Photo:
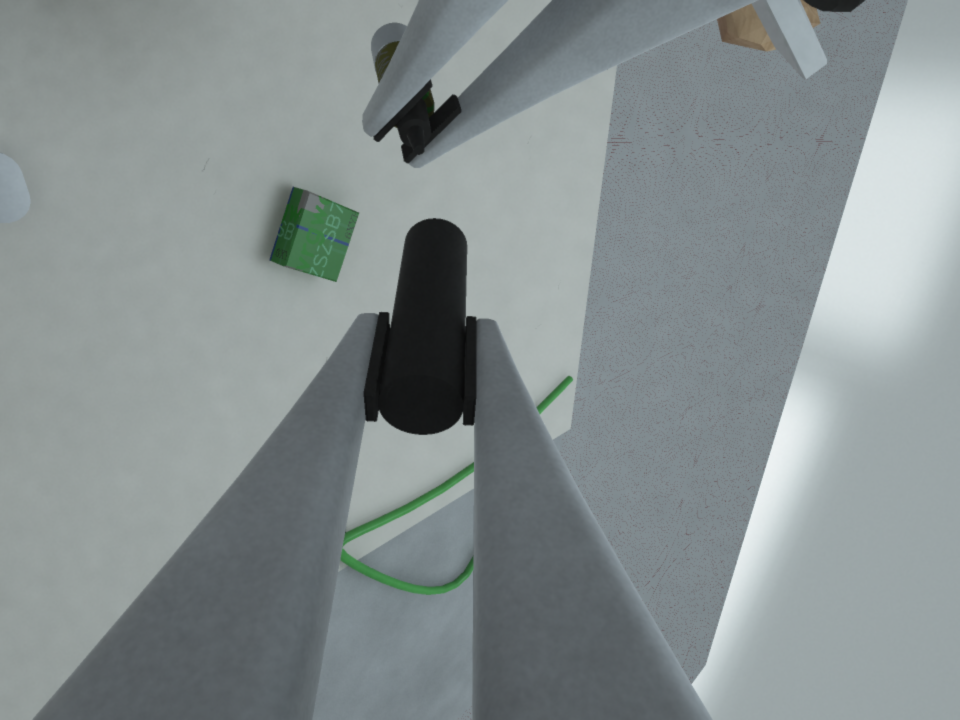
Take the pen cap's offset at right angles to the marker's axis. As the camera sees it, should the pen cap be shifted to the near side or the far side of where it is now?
the far side
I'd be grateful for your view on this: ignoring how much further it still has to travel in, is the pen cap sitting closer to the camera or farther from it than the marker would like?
closer
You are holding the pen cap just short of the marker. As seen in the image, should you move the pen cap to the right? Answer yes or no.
Yes
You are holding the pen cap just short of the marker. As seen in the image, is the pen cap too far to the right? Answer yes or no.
No
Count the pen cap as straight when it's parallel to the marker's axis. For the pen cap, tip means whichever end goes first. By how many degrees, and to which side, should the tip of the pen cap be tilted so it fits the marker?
9.4° to the left
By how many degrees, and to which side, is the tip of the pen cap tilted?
9.4° to the right
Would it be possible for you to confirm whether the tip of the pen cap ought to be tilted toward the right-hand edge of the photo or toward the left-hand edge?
It ought to be tilted toward the left-hand edge.
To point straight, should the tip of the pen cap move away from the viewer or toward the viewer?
toward
